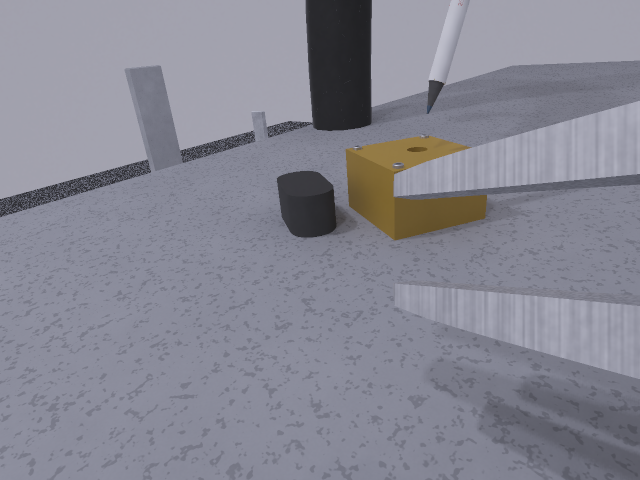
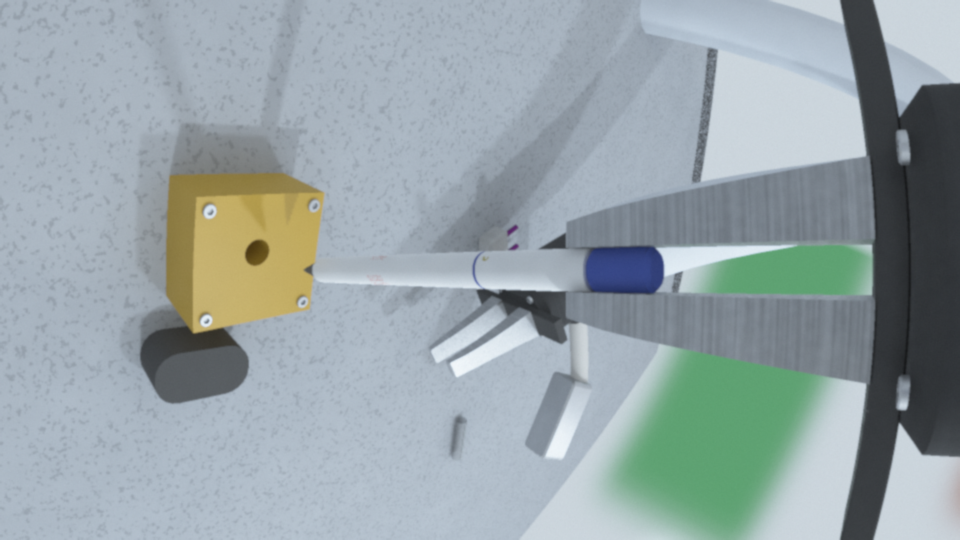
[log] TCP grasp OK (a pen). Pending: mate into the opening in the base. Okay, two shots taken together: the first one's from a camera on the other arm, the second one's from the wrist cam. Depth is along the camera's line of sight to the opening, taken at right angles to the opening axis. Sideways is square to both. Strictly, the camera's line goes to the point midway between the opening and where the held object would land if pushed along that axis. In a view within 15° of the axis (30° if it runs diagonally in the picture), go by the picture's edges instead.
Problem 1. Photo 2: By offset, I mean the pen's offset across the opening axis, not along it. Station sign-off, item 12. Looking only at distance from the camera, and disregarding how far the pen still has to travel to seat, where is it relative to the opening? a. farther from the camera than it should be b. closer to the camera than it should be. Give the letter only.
a
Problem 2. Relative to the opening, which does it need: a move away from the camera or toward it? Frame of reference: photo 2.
toward
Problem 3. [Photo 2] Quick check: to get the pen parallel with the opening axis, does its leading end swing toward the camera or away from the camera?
Toward
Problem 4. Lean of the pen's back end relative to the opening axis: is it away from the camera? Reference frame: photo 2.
No
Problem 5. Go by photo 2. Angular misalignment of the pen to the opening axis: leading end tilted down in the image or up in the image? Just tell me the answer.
Down
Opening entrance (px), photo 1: (417, 149)
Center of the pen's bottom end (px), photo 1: (427, 113)
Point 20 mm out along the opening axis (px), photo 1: (417, 113)
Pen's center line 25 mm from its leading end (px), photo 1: (441, 65)
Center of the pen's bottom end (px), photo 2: (304, 270)
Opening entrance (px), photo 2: (257, 252)
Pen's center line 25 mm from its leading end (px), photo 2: (334, 270)
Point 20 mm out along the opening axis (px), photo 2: (280, 270)
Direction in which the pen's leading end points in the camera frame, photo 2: [-0.72, 0.00, 0.69]
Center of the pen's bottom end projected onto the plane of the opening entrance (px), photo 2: (278, 251)
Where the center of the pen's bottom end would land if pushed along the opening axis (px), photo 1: (426, 153)
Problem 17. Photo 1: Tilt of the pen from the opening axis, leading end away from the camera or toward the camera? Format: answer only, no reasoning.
Toward
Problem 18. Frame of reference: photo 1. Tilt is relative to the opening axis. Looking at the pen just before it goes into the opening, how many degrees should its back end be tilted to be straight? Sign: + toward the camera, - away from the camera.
+17.6°
